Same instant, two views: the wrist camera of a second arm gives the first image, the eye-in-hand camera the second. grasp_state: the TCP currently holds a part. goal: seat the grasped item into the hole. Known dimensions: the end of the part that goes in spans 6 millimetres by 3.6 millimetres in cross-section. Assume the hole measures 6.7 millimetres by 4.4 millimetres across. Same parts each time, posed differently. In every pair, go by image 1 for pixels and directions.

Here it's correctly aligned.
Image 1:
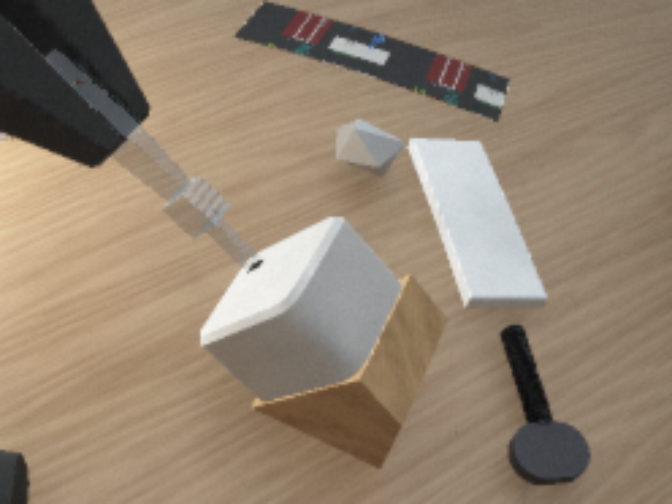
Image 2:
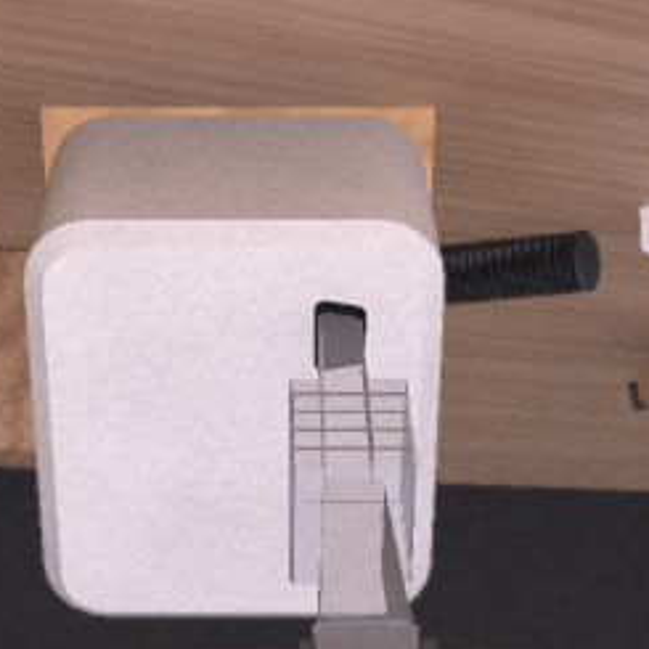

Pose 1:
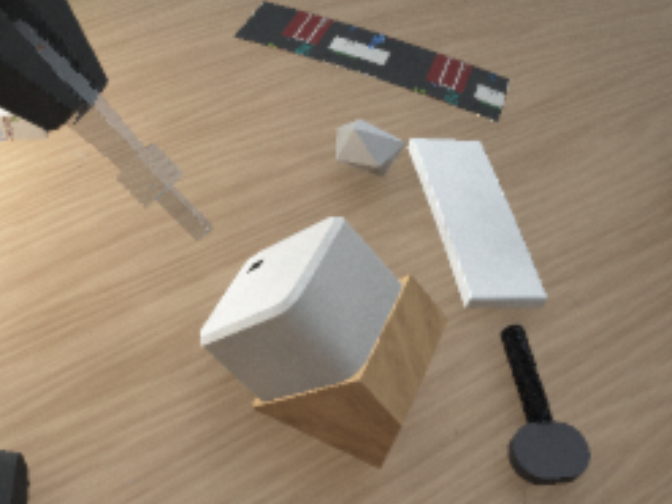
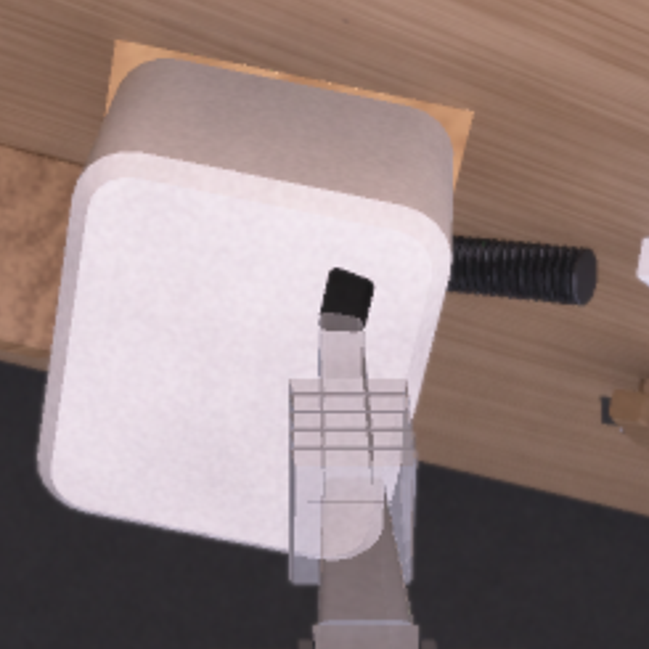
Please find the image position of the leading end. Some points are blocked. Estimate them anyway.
(205, 233)

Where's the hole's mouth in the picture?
(255, 265)

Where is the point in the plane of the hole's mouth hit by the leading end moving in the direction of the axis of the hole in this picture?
(245, 271)

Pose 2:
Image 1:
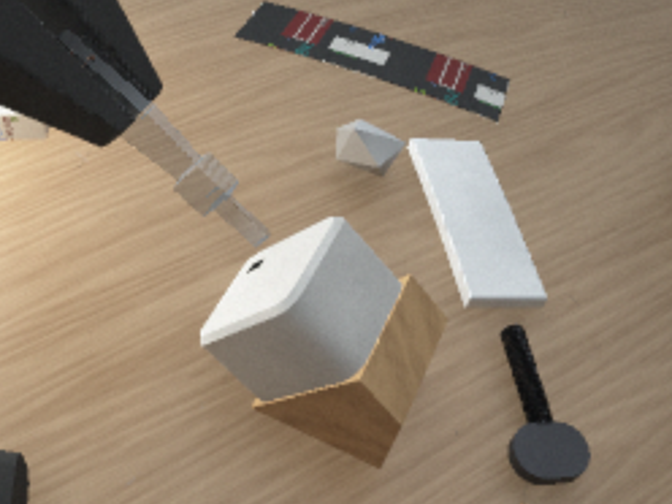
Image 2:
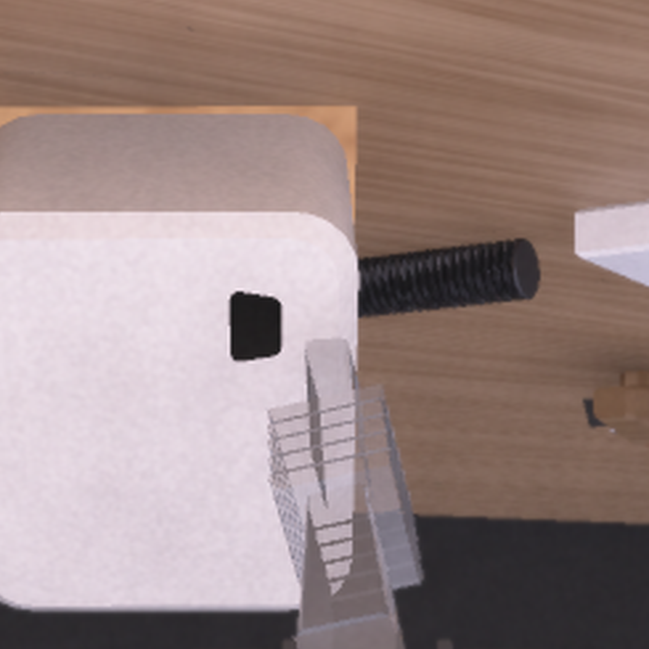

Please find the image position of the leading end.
(263, 239)

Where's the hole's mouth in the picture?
(255, 265)

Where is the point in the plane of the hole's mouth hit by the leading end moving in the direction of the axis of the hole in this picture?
(270, 247)

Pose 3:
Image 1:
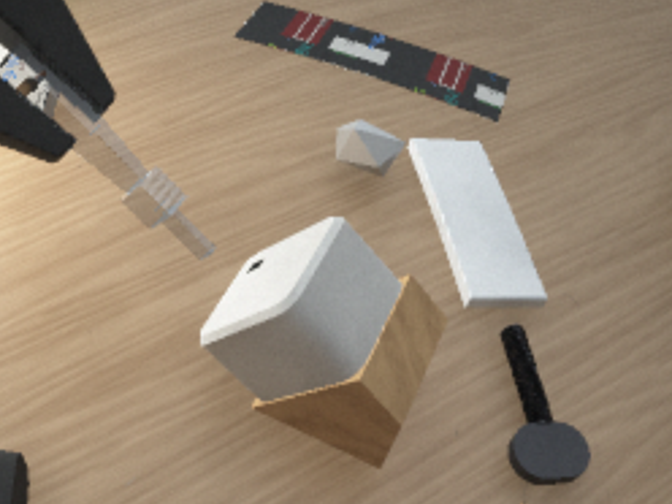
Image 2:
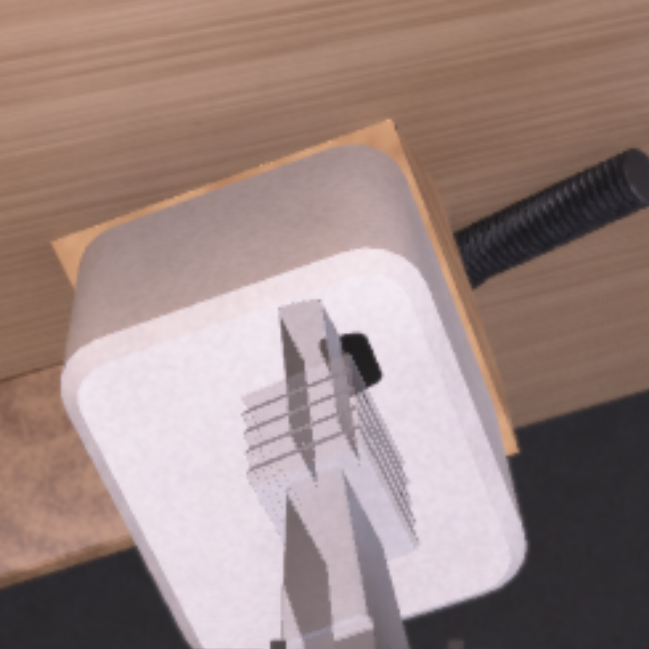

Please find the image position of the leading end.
(208, 253)

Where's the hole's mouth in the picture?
(255, 265)

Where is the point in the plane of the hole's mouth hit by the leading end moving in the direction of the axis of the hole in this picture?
(233, 277)
